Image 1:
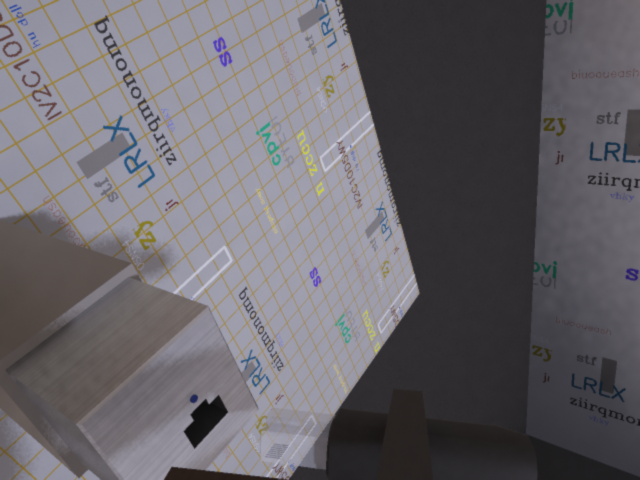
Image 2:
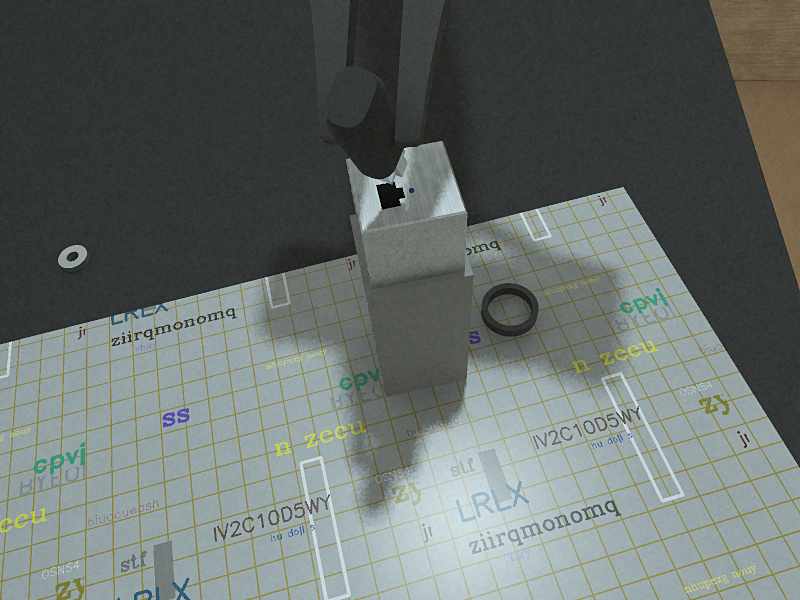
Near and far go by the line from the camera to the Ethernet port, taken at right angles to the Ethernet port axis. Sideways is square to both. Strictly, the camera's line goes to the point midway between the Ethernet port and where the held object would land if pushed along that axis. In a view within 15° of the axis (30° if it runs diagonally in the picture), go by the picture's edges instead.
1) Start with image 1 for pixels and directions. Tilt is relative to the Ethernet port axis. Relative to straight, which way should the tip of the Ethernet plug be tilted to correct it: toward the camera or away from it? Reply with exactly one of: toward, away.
away
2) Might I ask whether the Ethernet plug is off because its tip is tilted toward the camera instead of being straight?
Yes
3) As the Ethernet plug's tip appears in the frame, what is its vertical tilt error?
Tip tilted down
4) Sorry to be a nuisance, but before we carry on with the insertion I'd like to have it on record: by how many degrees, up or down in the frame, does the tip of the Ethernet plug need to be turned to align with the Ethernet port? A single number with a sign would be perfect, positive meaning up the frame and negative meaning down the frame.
+20°
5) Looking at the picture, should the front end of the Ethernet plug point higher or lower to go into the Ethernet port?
higher
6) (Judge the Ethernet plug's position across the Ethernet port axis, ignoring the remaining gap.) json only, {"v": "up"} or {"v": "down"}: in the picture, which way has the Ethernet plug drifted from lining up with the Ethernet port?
{"v": "up"}
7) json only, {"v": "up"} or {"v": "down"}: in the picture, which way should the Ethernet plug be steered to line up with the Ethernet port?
{"v": "down"}
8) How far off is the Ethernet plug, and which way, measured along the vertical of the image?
3.9 mm toward the top
